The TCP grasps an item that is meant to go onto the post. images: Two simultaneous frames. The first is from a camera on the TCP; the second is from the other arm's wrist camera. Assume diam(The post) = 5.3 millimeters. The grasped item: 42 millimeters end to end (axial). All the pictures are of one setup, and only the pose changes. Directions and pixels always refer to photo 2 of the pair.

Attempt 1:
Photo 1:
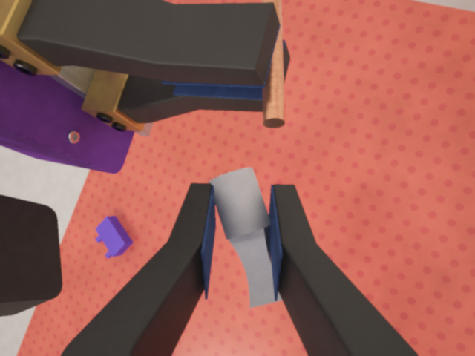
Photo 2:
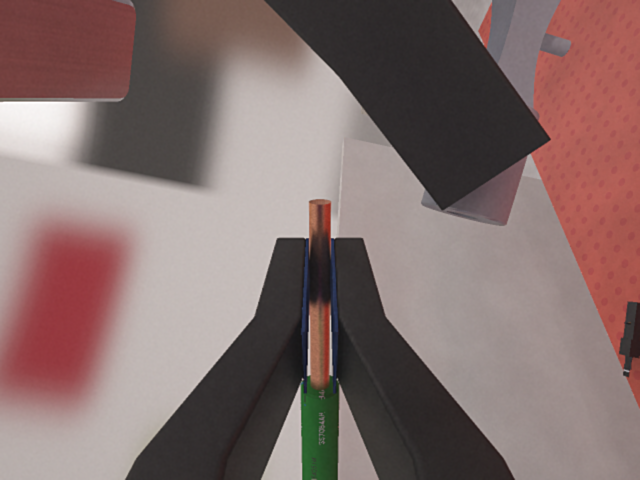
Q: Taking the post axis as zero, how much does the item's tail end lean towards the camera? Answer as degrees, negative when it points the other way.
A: -17.3
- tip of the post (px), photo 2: [319, 201]

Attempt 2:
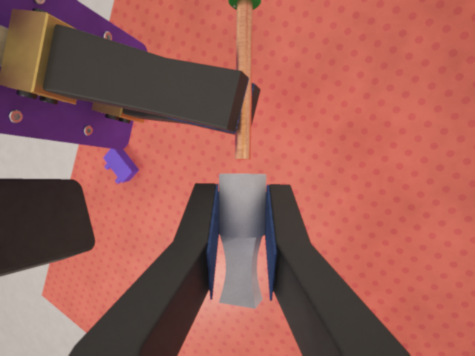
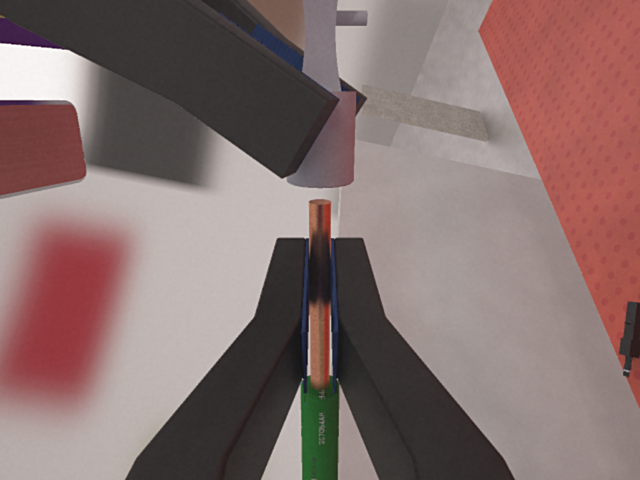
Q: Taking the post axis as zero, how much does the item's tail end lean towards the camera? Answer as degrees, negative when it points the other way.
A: 0.0
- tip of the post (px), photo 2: [319, 201]
